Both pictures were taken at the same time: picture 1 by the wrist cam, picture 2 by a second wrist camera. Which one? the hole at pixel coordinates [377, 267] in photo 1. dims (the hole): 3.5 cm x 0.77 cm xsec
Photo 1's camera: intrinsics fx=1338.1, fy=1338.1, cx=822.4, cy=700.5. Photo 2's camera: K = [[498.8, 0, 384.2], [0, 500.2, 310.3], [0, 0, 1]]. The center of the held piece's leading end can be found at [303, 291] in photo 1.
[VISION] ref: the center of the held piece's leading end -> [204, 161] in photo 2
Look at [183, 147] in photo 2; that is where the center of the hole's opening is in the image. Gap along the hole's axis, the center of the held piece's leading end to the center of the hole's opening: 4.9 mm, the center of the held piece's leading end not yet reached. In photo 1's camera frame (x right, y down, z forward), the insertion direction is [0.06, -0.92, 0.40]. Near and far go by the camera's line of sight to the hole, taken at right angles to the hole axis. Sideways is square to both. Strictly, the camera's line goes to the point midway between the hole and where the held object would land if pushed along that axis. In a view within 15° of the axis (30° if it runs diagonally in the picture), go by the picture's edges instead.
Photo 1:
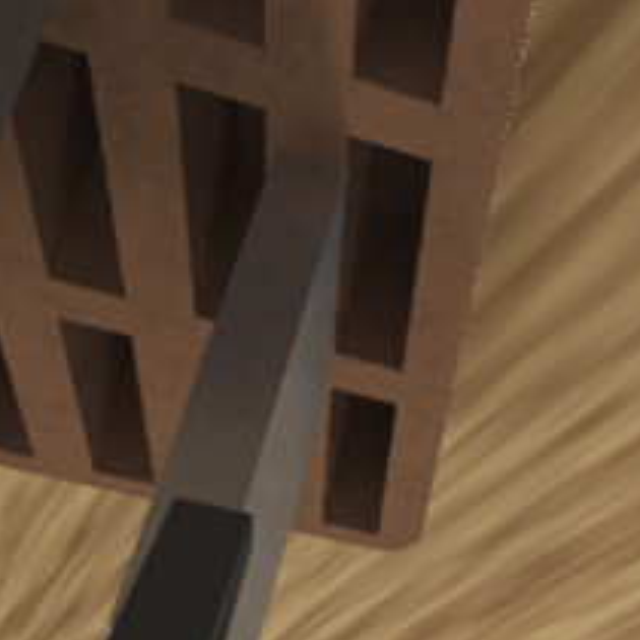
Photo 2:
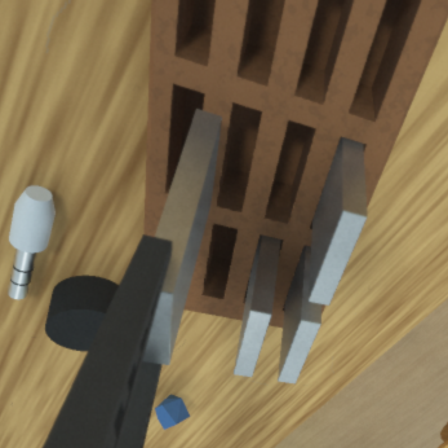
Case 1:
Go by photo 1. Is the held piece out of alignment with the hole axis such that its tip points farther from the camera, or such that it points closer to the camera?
farther
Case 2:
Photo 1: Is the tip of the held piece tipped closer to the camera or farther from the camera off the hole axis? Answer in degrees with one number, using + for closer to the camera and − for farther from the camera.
-10
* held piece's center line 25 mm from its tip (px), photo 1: [246, 474]
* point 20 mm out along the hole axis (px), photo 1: [338, 425]
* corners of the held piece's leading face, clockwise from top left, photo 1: [277, 146], [348, 167], [324, 408], [265, 394]
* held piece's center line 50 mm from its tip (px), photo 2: [160, 314]
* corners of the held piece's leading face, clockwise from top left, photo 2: [196, 108], [222, 115], [210, 204], [189, 199]
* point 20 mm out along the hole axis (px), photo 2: [167, 189]
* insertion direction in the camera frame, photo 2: [-0.06, -0.75, 0.66]
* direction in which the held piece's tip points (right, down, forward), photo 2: [0.00, -0.84, 0.54]
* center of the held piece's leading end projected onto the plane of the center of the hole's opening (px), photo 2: [207, 151]
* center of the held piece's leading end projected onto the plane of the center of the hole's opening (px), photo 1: [313, 254]
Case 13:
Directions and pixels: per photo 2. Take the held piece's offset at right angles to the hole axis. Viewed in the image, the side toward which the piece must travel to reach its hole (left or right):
Left
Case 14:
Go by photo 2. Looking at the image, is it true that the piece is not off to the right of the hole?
No
